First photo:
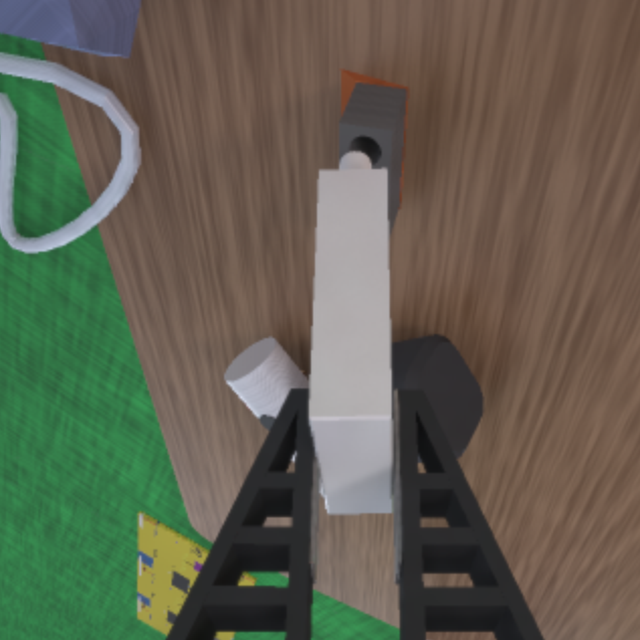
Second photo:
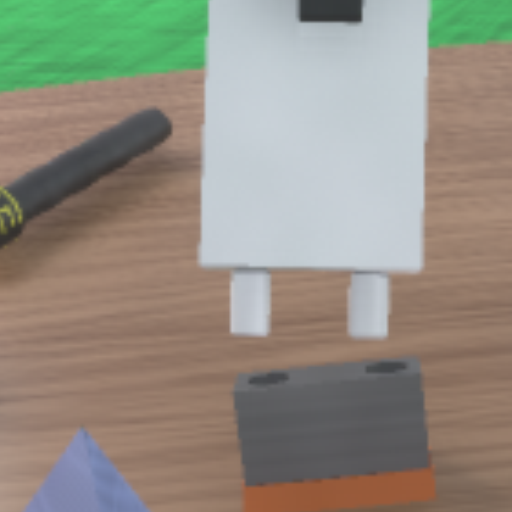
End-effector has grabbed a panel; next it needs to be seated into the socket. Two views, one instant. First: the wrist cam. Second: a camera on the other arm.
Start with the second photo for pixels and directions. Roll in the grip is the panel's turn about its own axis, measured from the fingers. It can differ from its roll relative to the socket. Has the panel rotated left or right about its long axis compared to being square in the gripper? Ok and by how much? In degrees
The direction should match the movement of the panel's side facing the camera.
right, 3°
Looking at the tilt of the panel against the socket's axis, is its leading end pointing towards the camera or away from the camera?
towards
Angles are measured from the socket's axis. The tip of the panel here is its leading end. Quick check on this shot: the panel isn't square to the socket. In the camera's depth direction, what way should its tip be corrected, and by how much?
Away from the camera, 12°
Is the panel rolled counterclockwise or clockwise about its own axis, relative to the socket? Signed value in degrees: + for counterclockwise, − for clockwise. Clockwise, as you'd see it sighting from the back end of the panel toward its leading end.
3
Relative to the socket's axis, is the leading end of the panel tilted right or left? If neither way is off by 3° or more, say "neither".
left
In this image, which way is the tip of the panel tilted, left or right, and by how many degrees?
Left, 7 degrees
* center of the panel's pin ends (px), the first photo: (357, 199)
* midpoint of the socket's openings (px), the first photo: (364, 190)
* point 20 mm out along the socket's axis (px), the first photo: (342, 250)
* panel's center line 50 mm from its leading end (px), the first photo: (356, 400)
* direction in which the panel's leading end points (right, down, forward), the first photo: [0.00, -0.87, 0.49]
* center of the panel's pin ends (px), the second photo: (309, 337)
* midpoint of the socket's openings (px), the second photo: (327, 373)
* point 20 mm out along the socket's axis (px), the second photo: (314, 250)
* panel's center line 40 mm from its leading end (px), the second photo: (315, 86)
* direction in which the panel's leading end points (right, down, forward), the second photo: [-0.02, 1.00, 0.07]
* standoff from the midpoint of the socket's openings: 6.2 mm
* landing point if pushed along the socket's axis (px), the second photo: (313, 374)
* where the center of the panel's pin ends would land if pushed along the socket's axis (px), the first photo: (364, 181)
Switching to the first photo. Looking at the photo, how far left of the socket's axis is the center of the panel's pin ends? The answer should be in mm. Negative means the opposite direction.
0.7
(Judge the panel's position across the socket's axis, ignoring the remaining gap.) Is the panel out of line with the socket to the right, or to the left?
left
